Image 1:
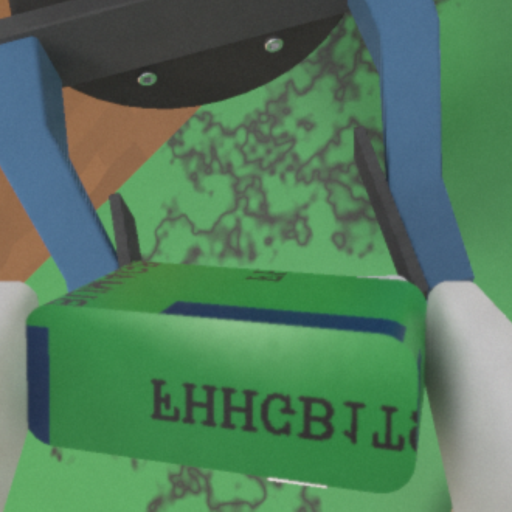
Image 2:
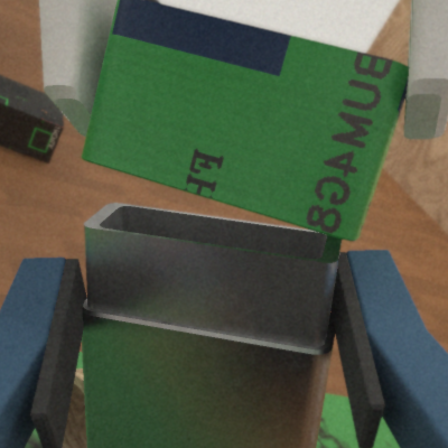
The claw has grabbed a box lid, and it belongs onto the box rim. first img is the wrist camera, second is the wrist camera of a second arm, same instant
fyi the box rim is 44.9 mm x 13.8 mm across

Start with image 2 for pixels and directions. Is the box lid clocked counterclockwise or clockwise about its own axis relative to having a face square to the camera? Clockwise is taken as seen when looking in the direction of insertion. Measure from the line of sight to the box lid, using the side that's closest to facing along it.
Clockwise

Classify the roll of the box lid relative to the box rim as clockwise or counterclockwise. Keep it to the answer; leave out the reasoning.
Clockwise

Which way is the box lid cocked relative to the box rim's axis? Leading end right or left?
Left

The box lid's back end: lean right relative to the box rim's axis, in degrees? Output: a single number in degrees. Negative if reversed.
+12

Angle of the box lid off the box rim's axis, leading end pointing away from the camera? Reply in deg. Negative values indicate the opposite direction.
-16

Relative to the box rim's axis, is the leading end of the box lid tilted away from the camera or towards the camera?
Towards

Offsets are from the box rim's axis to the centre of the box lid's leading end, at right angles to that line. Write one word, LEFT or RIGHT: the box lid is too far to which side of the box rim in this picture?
RIGHT

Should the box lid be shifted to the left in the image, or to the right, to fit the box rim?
It should be shifted to the left.

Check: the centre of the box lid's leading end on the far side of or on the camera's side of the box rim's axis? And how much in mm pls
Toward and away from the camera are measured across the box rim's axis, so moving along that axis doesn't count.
Far side, 0.9 mm

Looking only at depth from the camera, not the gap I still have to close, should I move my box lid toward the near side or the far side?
Toward the near side.

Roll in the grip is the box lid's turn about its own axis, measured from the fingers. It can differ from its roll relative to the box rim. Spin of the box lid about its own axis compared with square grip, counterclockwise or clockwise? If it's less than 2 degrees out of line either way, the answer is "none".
none

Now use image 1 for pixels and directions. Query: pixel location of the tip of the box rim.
(271, 321)

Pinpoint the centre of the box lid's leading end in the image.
(263, 327)

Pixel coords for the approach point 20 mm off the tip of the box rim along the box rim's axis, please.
(256, 316)

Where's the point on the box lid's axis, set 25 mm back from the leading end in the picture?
(211, 387)

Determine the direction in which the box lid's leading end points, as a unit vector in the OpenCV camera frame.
[0.25, -0.05, 0.97]

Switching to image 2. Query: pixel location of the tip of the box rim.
(213, 230)

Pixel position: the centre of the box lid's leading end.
(220, 199)

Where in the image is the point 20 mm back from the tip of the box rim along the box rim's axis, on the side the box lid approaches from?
(220, 116)

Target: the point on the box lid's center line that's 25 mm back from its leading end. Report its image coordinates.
(261, 53)

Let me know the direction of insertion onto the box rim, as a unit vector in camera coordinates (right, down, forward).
[-0.06, 0.88, 0.47]

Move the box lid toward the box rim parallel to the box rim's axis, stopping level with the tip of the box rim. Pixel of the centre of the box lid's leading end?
(218, 228)

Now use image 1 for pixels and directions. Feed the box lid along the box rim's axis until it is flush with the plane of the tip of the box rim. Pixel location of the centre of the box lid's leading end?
(267, 328)
